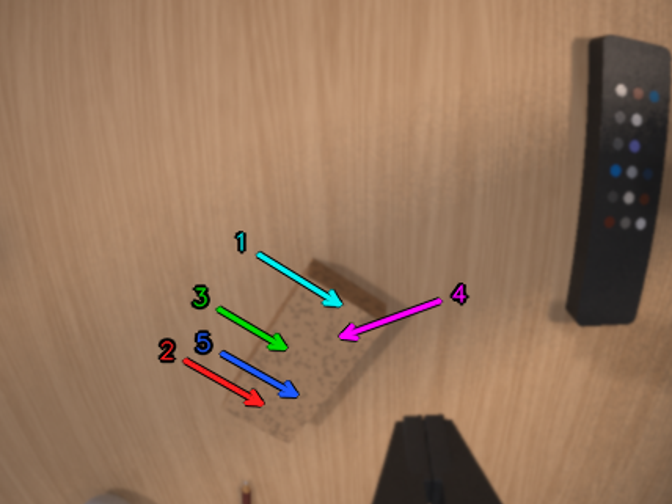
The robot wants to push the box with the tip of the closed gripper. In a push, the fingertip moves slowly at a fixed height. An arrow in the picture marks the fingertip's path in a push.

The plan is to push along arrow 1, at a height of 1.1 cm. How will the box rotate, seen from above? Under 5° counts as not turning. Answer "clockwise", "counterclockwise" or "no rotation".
clockwise
